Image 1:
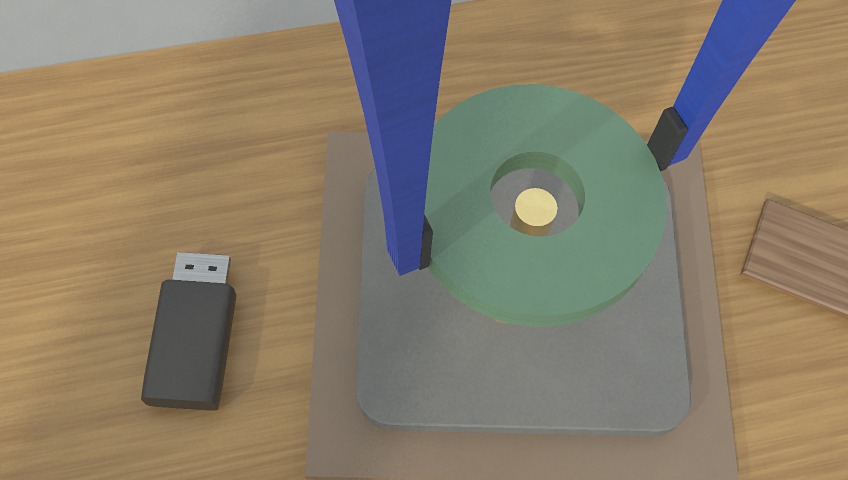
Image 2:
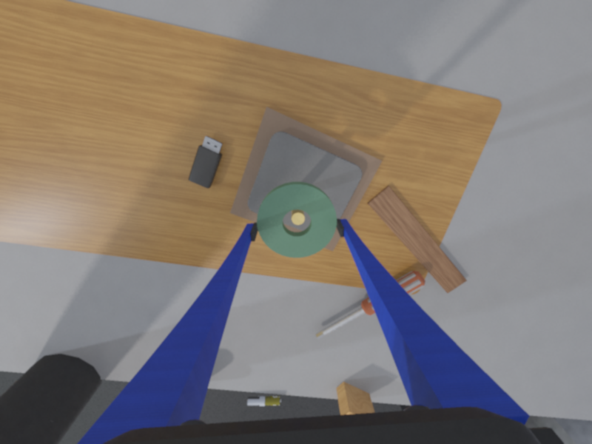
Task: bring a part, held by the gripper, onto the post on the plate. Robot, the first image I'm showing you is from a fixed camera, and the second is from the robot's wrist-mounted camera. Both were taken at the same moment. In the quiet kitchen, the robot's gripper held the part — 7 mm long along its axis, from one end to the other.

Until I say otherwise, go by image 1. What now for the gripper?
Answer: It's lined up and straight, so slide it straight on.
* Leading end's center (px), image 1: [532, 208]
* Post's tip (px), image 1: [536, 206]
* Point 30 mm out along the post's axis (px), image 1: [559, 131]
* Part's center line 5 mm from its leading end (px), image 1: [536, 197]
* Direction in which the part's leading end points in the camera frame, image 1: [-0.03, 0.41, 0.91]
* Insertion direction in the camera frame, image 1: [-0.03, 0.41, 0.91]
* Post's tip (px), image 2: [298, 218]
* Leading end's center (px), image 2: [296, 219]
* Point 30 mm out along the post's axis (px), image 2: [299, 239]
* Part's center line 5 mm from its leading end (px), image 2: [297, 222]
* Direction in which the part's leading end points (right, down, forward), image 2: [-0.04, -0.39, 0.92]
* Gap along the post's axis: 0 mm
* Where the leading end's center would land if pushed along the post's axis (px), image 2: [296, 219]
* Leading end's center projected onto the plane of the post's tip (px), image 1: [532, 209]
